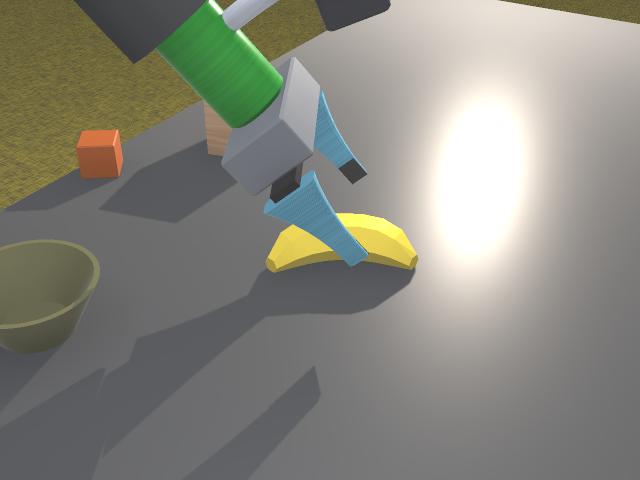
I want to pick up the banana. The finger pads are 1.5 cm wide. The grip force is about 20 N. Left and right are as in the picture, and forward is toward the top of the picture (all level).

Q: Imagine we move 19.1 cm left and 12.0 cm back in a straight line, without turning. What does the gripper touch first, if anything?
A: The bowl
